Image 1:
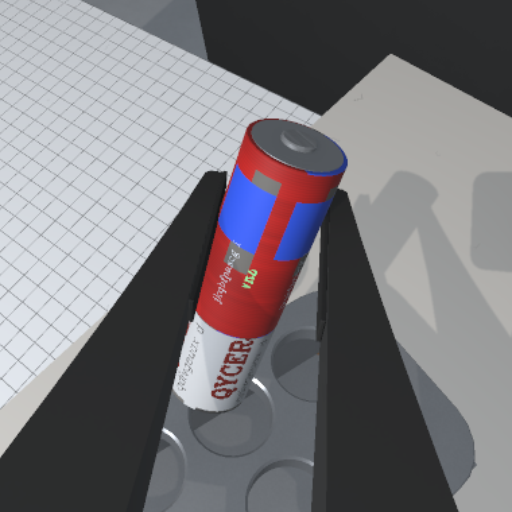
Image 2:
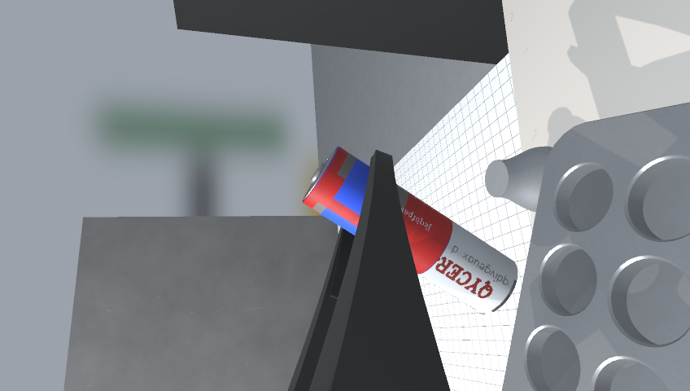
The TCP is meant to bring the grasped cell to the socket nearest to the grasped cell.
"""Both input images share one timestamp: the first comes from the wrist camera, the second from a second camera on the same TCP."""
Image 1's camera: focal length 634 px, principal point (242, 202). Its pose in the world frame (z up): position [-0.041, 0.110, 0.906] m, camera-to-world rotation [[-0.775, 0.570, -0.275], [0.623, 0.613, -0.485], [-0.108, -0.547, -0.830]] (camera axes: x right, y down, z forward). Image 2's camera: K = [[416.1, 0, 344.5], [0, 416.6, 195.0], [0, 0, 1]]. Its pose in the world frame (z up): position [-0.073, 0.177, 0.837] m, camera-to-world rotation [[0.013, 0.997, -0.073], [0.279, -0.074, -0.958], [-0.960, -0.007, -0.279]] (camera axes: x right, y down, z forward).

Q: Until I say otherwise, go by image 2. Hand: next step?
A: Tilt the grasped cell's tail end 20° toward the bottom of the picture and 5° toward the viewer, pivoting on its tip. Move the grasped cell 7.1 mm toward the top of the picture and 3.3 mm toward the viewer. Then slide it straight in.
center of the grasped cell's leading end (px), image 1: (207, 379)
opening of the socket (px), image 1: (231, 412)
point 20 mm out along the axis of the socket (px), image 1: (236, 382)
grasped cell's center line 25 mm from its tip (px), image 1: (234, 309)
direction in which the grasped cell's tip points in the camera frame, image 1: [-0.28, 0.80, 0.52]
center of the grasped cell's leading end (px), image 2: (495, 286)
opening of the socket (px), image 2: (565, 278)
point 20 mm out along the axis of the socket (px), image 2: (517, 269)
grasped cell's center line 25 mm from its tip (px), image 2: (435, 248)
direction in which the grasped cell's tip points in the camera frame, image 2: [0.84, 0.53, 0.14]
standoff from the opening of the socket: 25.2 mm
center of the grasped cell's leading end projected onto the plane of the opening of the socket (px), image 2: (555, 297)
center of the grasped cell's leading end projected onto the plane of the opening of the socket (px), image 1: (204, 418)

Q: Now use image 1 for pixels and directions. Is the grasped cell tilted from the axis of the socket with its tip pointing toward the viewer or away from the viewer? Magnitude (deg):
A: 17° toward

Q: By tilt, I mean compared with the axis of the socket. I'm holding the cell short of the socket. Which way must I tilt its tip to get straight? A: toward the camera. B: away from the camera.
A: B
